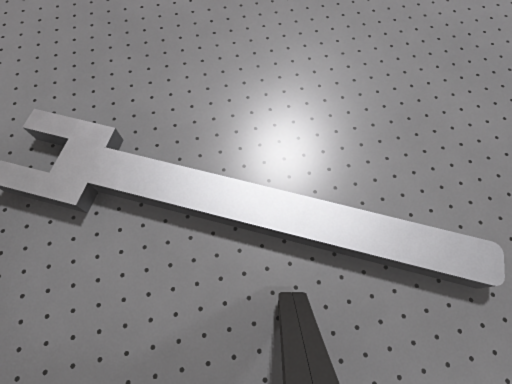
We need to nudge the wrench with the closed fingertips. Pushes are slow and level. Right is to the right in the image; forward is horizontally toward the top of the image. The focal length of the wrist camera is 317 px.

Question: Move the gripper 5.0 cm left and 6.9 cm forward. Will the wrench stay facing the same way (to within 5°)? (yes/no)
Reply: yes

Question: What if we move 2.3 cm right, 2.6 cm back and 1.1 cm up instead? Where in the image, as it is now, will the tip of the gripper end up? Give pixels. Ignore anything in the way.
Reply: [358, 365]

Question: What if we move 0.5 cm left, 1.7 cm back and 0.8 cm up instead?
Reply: [283, 339]
